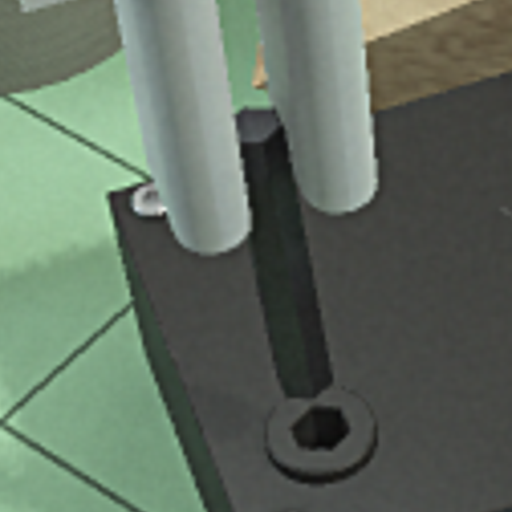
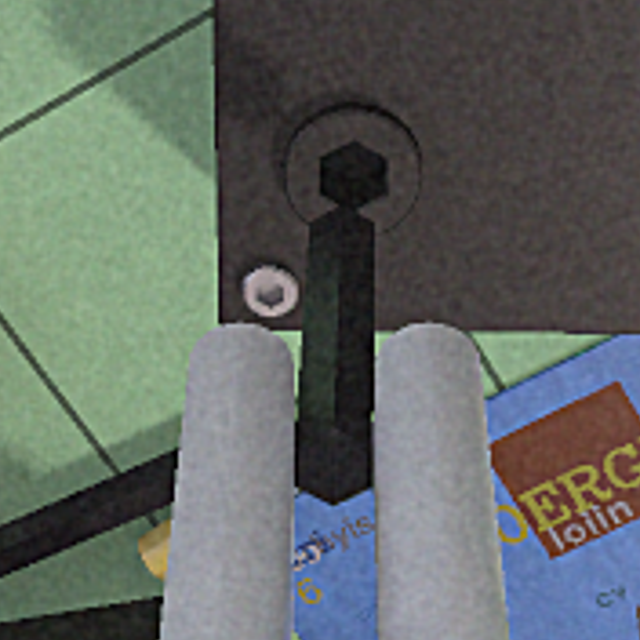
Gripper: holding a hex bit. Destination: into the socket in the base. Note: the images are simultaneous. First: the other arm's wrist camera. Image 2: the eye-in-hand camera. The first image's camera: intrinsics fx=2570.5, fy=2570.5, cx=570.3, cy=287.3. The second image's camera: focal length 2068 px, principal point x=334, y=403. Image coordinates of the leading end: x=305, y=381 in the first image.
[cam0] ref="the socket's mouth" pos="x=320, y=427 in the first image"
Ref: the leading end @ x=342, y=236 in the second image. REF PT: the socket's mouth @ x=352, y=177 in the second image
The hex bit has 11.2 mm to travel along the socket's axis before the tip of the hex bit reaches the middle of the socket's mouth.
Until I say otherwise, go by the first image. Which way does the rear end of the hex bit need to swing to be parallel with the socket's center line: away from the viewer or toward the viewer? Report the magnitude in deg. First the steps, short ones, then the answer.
If it were straight, the hex bit would be seen about 40° from end-on
It's seen about 40° from end-on
Its rear end leans 40 - 40 = 0°
Final answer: 0°
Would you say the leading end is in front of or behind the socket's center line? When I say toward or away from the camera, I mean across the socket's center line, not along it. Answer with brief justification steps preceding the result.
The first image: leading end at x=305, y=381, socket at x=320, y=427
The second image: leading end at x=342, y=236, socket at x=352, y=177
Let g be the gap along the axis, d the offset away from the first image's camera, and s the offset to the right in the first image
s ≈ -0.8 mm
In the first image it looks 5.9 mm out along the axis: 0.63 g + 0.78 d = 5.9
In the second image it looks 5.6 mm out along the axis: 0.4 g - 0.9 d + 0.2 s = 5.6
Solving: g = 11.2 mm, d = -1.4 mm
Final answer: in front
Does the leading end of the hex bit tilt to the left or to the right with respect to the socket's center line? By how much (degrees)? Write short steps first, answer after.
Leading end at x=305, y=381
30 mm back along its center line: x=271, y=214
If it were straight, that would be at x=277, y=215
The difference has a component of 5.9 px to the left
At about 8.85 px/mm, that's 5.9 / 8.85 = 0.7 mm
Its rear end leans asin(0.7 / 30) = 1° that way, so its leading end points to the right
Final answer: 1° right
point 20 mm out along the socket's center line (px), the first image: x=303, y=325
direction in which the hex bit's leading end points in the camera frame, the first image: [0.05, 0.66, 0.75]
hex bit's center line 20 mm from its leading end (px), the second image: x=338, y=329
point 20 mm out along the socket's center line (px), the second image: x=354, y=264
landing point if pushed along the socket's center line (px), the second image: x=341, y=189
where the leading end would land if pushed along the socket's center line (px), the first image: x=315, y=438
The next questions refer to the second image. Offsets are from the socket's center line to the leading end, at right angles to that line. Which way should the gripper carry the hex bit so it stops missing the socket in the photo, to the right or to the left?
It should carry it to the right.
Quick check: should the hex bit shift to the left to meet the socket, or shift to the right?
It should shift to the right.
